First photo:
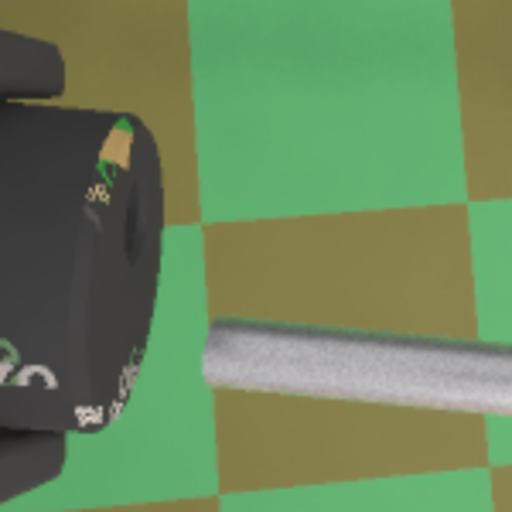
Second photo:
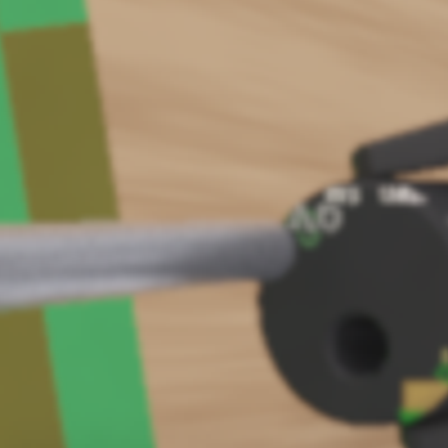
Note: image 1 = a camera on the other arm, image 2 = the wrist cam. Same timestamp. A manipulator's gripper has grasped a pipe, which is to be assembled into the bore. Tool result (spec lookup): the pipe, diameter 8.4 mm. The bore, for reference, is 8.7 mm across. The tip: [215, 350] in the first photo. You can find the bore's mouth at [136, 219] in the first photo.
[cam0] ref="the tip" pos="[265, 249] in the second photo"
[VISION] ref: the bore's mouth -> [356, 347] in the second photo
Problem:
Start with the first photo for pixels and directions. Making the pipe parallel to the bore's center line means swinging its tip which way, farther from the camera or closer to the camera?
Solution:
closer
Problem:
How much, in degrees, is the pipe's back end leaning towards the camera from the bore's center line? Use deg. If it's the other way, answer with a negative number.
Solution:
+9
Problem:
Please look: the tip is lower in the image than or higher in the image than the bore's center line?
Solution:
lower
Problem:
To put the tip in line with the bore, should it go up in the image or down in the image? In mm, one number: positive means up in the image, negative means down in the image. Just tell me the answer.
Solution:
+14.2
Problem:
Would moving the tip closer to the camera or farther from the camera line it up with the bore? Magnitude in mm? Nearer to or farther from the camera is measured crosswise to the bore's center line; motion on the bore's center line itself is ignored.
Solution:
8.8 mm closer
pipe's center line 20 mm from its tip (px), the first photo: [382, 367]
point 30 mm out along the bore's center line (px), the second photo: [237, 372]
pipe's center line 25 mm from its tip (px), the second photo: [181, 255]
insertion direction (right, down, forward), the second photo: [0.38, 0.00, 0.93]
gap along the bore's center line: 8.9 mm
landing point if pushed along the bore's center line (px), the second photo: [299, 247]
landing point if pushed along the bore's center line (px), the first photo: [138, 344]
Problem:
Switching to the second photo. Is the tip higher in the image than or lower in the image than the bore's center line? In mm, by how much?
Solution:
15.1 mm higher
